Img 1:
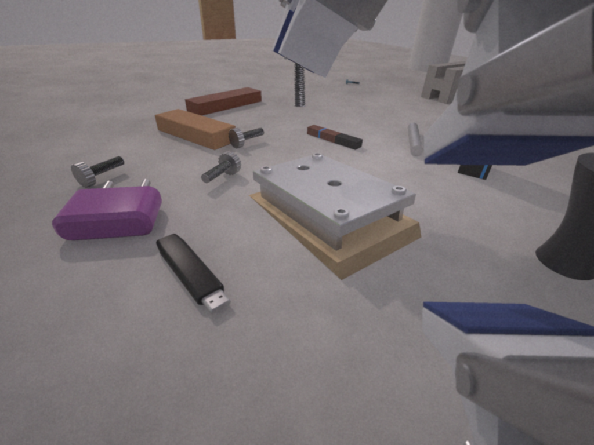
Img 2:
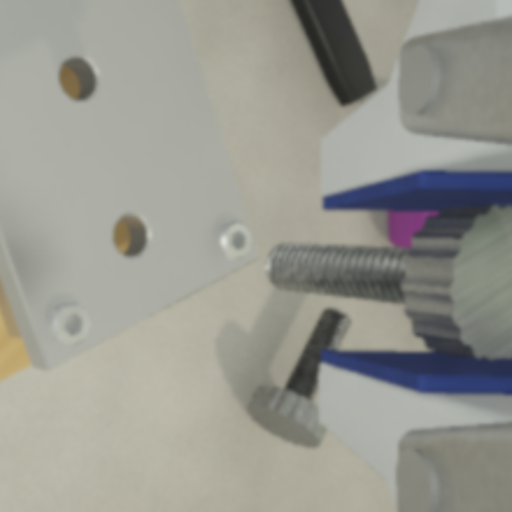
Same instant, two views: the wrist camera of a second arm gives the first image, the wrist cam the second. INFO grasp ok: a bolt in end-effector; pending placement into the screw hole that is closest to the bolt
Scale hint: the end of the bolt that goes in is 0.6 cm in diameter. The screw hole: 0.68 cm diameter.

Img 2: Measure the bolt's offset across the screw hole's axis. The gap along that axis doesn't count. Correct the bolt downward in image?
No
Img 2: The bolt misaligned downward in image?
Yes
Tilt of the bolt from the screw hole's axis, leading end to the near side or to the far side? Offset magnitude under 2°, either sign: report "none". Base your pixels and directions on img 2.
none
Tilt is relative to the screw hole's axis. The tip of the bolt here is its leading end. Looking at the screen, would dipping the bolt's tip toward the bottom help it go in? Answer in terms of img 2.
Yes
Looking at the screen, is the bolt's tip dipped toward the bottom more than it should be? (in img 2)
No
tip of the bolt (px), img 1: (299, 106)
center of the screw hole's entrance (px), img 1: (303, 167)
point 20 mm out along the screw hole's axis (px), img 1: (302, 131)
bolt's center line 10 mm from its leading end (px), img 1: (299, 85)
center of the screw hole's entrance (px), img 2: (132, 235)
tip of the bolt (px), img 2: (282, 266)
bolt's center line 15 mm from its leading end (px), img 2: (390, 274)
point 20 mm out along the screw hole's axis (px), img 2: (217, 229)
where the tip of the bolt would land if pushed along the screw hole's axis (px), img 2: (133, 266)
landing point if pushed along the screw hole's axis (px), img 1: (300, 164)
